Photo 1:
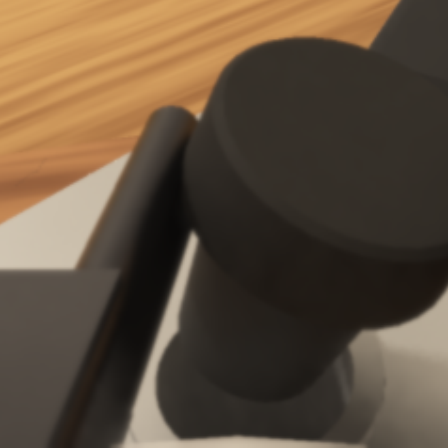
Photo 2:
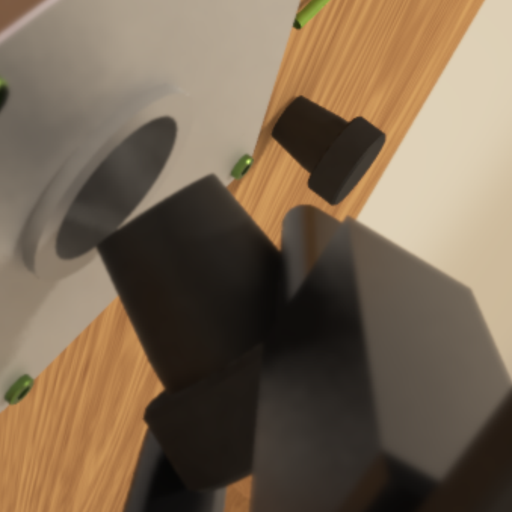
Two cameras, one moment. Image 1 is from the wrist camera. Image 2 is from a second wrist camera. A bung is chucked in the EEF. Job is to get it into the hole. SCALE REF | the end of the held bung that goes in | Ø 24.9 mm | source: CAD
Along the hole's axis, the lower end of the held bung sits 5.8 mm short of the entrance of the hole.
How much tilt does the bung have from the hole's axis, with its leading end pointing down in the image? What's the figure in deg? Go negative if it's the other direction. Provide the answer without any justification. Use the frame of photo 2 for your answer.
-19
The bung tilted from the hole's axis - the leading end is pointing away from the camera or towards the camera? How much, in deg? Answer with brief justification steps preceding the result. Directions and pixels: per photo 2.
If it were straight, the bung would be seen about 75° from end-on
It's seen about 86° from end-on
Its back end leans 86 - 75 = 11° away from the camera, so its leading end points towards the camera
Answer: 11 degrees towards
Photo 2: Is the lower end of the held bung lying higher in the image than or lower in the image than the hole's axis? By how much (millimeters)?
0.9 mm higher
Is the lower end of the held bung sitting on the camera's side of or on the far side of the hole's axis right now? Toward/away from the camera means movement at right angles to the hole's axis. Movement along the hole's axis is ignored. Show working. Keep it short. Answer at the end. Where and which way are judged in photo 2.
Photo 2: leading end at (155,210), hole at (118,189)
Photo 1: leading end at (253,334), hole at (255,374)
Let g be the gap along the axis, d the offset away from photo 2's camera, and s the offset downward in photo 2
s ≈ -0.9 mm
In photo 2 it looks 6.1 mm out along the axis: 0.95 g + 0.31 d = 6.1
In photo 1 it looks 4.9 mm out along the axis: 0.58 g + 0.71 d - 0.4 s = 4.9
Solving: g = 5.9 mm, d = 1.6 mm
Answer: far side
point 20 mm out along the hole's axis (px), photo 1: (248,273)
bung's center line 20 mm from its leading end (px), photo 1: (309,231)
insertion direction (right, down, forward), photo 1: [-0.03, 0.80, 0.60]
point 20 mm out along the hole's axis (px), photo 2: (226,274)
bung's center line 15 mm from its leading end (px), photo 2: (211,297)
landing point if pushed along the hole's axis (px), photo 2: (125,186)
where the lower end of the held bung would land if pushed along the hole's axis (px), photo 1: (254,361)
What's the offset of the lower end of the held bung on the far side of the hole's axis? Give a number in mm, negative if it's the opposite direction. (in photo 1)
1.9
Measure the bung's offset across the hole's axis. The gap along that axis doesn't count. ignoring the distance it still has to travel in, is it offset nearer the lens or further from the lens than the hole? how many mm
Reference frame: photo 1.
further from the lens, 1.9 mm
